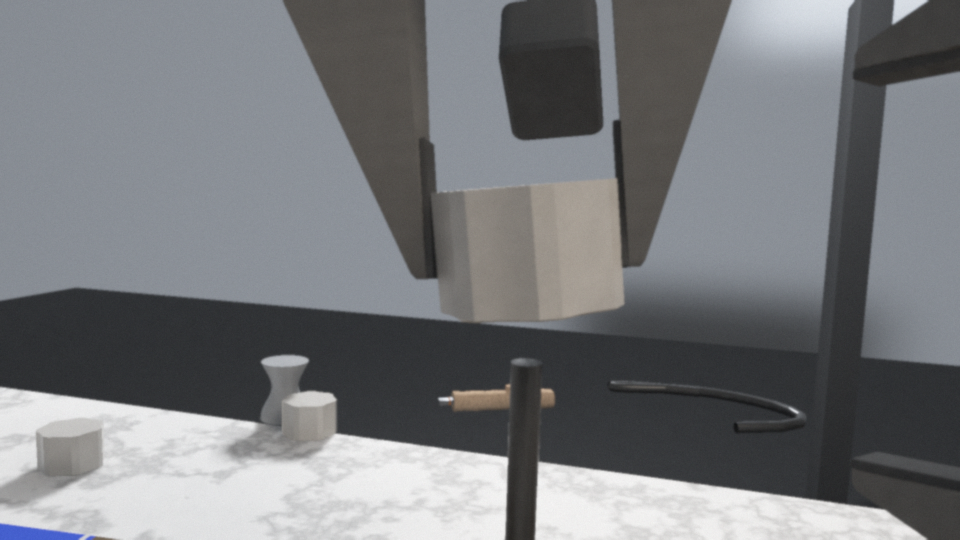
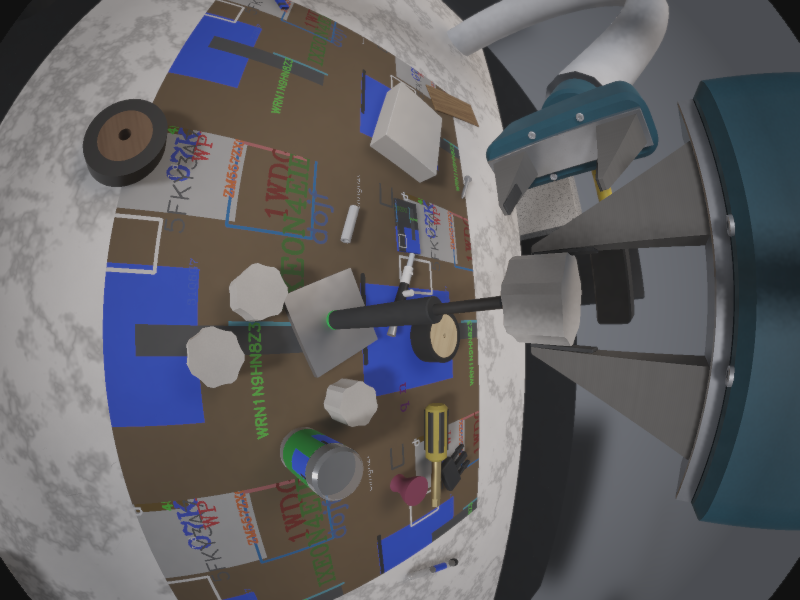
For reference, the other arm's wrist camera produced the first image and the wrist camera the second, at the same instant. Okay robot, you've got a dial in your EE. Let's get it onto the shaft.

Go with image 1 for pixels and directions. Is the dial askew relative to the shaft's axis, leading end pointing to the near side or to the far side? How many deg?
Near side, 1°
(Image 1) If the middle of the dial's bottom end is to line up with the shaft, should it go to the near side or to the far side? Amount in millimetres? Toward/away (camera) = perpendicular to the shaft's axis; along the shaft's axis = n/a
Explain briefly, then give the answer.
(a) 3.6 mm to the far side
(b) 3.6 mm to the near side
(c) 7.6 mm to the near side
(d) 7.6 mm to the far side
Image 1: leading end at (533, 306), shaft at (526, 362)
Image 2: leading end at (519, 298), shaft at (502, 302)
Let g be the gap along the axis, d the offset away from image 1's camera, and s the offset to the right in image 1
s ≈ 0.7 mm
In image 1 it looks 9.4 mm out along the axis: 0.97 g + 0.24 d = 9.4
In image 2 it looks 6.3 mm out along the axis: 0.9 g - 0.44 d - 0.02 s = 6.3
Solving: g = 8.8 mm, d = 3.6 mm
Answer: b
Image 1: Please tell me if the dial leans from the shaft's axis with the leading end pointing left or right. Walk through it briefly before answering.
Leading end at (533, 306)
20 mm back along its center line: (524, 186)
If it were straight, that would be at (538, 186)
The difference has a component of 13.2 px left
At about 6.1 px/mm, that's 13.2 / 6.1 = 2.2 mm
Its back end leans asin(2.2 / 20) = 6° that way, so its leading end points right
Answer: Right
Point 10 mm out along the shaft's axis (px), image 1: (529, 302)
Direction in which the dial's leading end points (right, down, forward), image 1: [0.08, 0.99, 0.11]
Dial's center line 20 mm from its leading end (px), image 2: (572, 298)
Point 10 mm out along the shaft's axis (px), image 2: (526, 299)
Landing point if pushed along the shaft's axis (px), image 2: (497, 301)
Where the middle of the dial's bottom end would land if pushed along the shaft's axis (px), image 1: (531, 357)
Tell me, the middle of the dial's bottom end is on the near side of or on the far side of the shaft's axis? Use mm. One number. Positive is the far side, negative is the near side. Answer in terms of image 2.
-3.7
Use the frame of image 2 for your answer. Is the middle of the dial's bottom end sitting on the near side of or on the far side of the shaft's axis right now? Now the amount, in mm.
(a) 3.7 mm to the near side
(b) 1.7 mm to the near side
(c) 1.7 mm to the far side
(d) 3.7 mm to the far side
a
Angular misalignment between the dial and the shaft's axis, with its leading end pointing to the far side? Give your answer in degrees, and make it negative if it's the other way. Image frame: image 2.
1
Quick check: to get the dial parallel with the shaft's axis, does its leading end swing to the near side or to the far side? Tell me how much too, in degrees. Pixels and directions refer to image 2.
Near side, 1°
